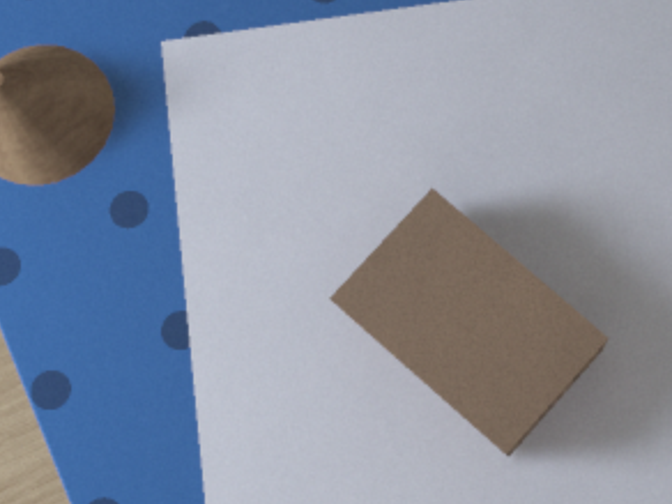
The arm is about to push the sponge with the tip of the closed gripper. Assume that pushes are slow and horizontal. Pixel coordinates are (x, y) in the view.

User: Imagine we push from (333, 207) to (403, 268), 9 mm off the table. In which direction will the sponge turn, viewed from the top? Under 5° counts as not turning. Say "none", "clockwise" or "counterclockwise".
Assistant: none
